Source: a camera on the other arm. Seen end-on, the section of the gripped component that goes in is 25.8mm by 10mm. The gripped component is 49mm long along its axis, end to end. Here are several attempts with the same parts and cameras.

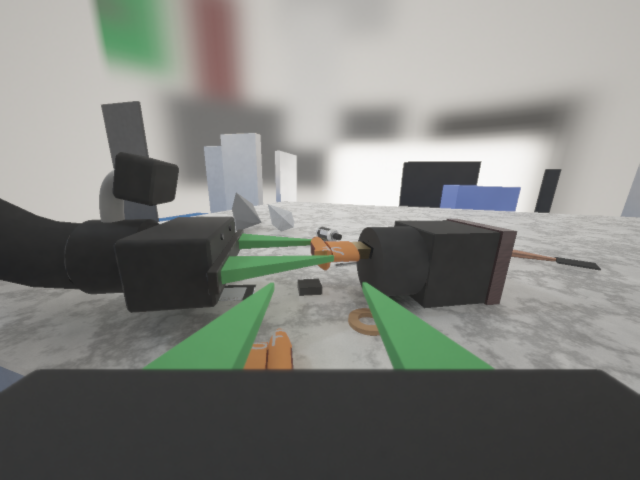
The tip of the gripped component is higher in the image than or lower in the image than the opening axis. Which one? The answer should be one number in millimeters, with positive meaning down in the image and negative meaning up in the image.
0.0
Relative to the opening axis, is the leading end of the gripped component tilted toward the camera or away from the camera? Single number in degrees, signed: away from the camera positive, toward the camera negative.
0
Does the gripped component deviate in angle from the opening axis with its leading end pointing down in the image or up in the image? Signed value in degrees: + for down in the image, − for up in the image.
0
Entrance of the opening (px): (367, 250)
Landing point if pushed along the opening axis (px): (367, 250)

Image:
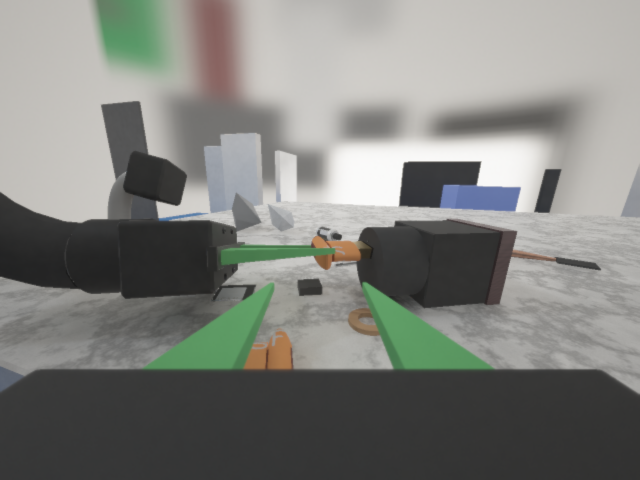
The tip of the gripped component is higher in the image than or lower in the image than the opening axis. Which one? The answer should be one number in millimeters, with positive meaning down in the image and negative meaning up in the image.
-0.4
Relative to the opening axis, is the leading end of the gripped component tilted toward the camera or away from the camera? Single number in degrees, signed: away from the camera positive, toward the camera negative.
0
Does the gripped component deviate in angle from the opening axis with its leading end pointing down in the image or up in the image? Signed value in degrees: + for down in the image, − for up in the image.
0
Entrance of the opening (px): (367, 250)
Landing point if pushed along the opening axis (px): (367, 249)

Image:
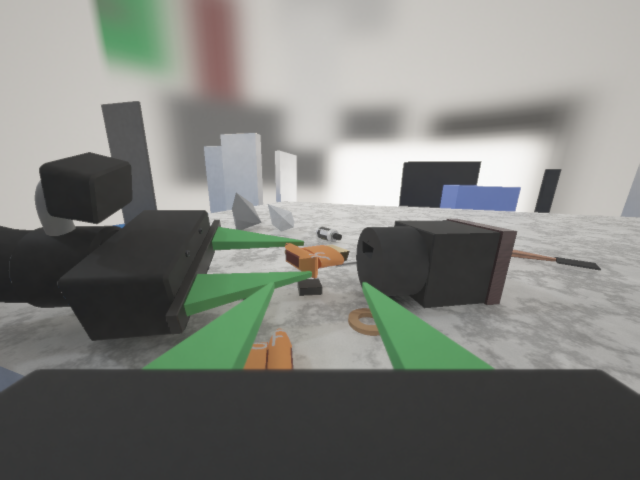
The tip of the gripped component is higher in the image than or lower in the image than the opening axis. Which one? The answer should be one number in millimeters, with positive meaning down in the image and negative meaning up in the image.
1.5
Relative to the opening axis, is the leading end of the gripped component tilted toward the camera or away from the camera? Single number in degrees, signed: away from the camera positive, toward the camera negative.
21
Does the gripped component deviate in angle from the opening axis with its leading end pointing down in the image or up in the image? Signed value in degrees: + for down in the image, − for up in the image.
-5
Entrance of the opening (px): (367, 250)
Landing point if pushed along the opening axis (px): (365, 251)

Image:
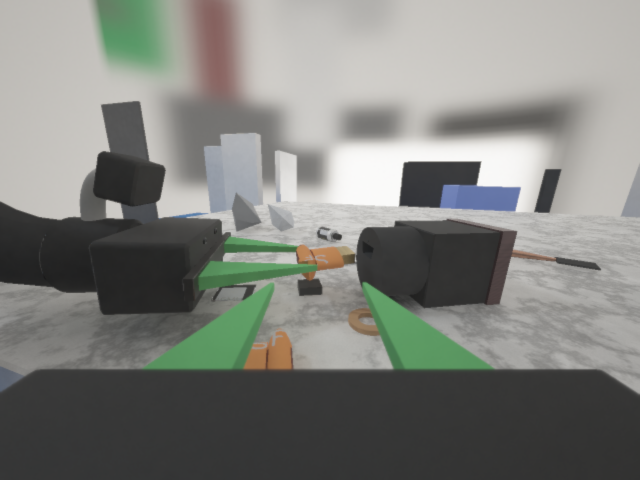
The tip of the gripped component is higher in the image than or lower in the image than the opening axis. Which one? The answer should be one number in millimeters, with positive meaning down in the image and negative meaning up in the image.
3.6
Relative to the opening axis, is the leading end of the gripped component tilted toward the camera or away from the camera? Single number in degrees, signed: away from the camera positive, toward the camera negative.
-1
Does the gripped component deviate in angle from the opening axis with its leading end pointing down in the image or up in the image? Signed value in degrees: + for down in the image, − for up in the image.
-5
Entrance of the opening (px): (367, 250)
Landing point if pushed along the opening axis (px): (366, 254)

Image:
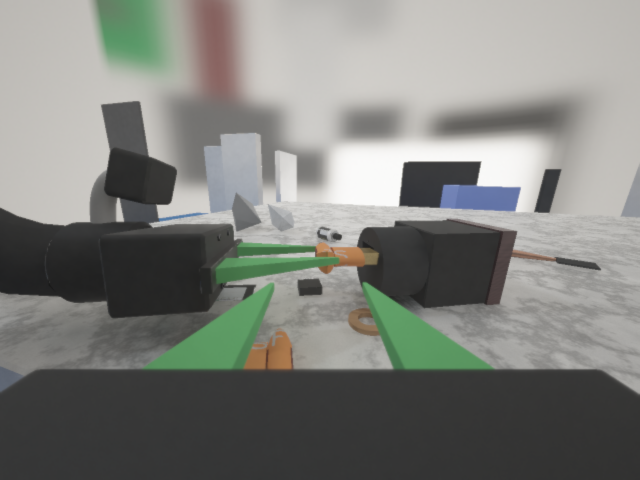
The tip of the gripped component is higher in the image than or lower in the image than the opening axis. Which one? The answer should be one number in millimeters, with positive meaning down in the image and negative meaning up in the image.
5.5
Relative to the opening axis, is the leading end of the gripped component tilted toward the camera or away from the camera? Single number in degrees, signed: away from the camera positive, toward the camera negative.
-7
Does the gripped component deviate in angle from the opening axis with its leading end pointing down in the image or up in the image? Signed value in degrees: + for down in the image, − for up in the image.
2
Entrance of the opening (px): (367, 250)
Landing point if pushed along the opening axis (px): (375, 256)

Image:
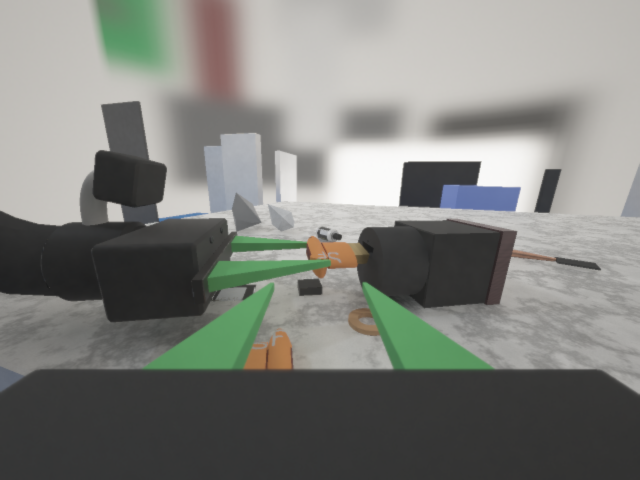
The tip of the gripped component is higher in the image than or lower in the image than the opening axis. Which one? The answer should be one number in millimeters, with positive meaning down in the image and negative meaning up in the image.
2.9
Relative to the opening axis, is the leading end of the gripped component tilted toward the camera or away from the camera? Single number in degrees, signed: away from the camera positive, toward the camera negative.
0
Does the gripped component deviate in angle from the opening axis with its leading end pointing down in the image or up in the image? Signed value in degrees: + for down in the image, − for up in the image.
0
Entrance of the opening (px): (367, 250)
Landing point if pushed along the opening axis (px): (371, 253)

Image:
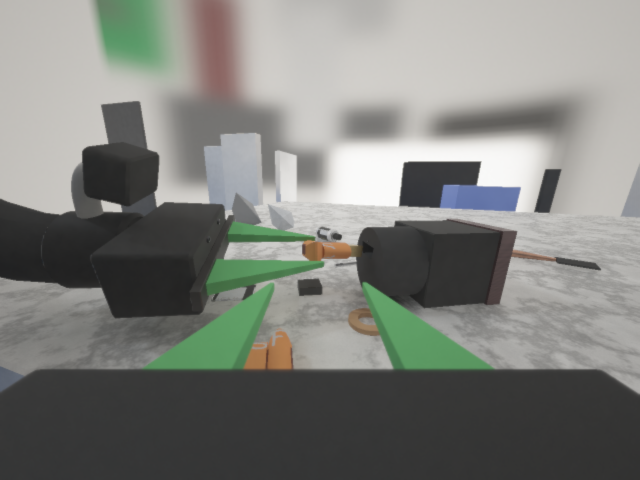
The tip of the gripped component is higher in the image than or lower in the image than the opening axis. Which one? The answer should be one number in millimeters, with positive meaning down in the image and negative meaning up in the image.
0.2
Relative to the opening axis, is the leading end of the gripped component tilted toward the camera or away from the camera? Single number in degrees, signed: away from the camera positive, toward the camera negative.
0
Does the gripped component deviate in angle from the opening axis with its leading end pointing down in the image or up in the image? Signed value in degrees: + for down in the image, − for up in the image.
2
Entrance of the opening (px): (367, 250)
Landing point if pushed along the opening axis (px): (368, 250)

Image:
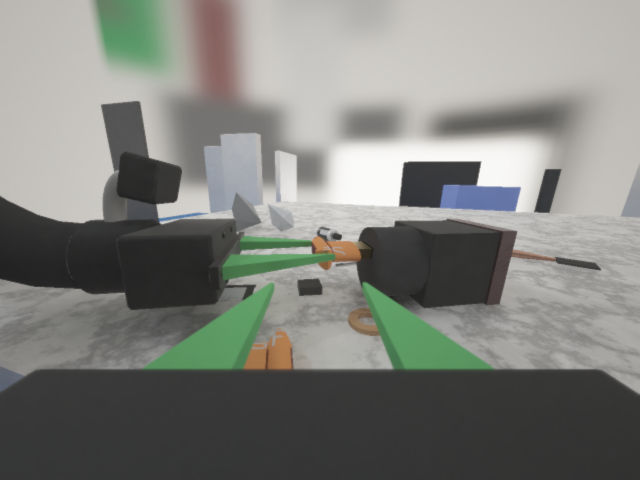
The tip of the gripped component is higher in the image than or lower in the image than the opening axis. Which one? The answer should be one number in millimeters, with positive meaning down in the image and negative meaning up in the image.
0.0
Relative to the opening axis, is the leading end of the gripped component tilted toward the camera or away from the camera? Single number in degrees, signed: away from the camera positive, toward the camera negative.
0
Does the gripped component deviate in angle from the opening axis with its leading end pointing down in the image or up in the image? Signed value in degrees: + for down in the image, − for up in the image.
0
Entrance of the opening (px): (367, 250)
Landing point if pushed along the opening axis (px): (367, 250)
